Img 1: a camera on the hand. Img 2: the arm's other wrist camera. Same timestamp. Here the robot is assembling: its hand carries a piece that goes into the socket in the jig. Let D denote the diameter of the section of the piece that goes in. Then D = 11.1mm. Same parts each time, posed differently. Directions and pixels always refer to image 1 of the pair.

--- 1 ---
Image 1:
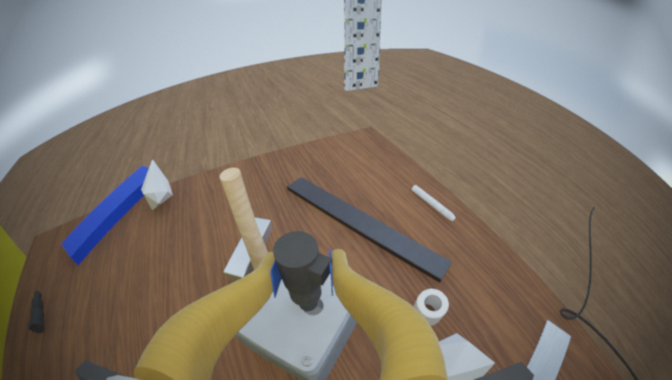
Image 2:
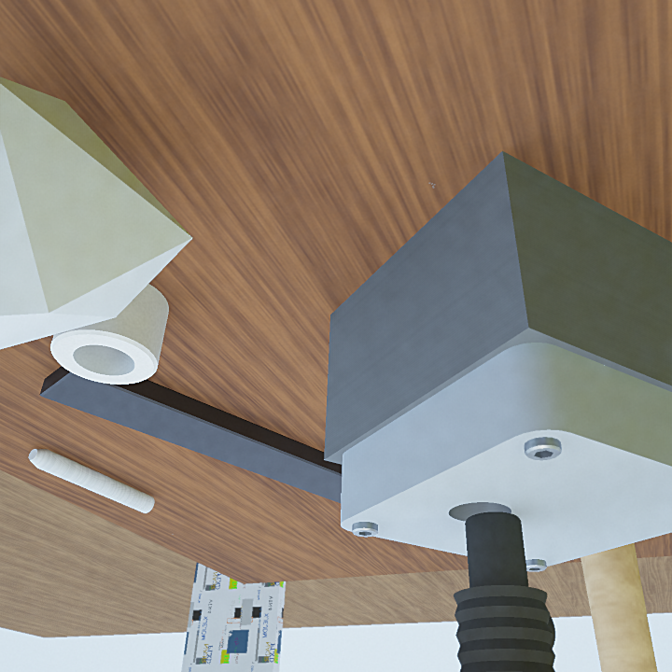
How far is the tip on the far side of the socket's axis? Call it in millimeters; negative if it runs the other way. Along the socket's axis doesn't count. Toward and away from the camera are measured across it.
1.8
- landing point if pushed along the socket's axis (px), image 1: (308, 304)

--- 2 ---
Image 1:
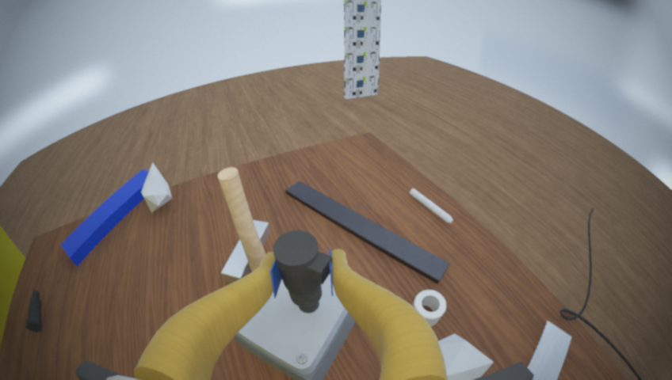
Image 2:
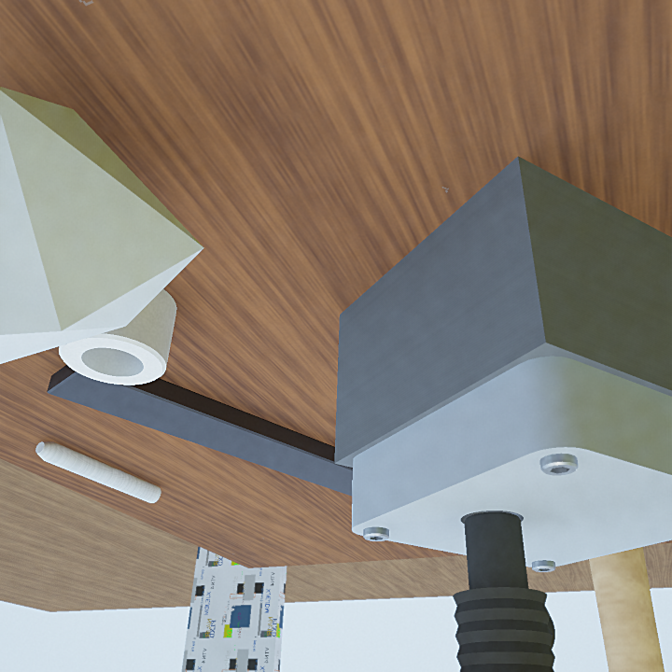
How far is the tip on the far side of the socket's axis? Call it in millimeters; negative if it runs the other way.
-0.6
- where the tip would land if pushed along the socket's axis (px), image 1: (308, 305)
